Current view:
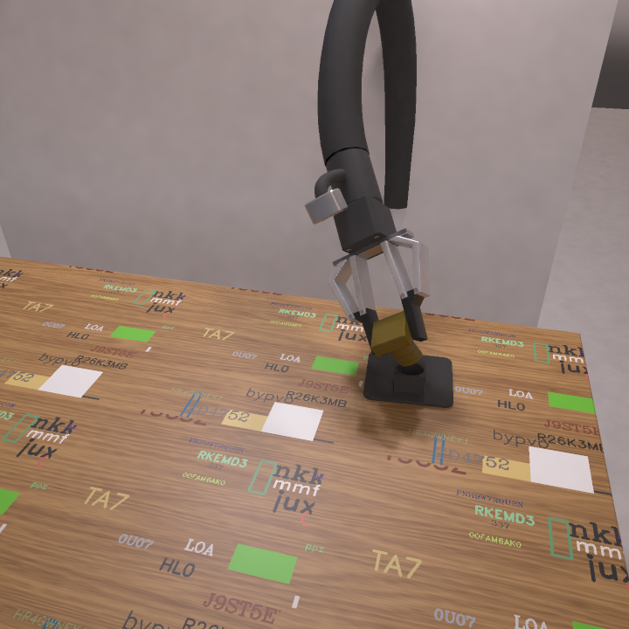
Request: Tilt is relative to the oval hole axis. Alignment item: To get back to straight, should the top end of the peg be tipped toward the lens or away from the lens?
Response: The top end should be tipped 10.8° away from the lens.

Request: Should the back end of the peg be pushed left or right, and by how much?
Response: Right, 32.4°

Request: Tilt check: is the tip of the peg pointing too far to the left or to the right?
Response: right
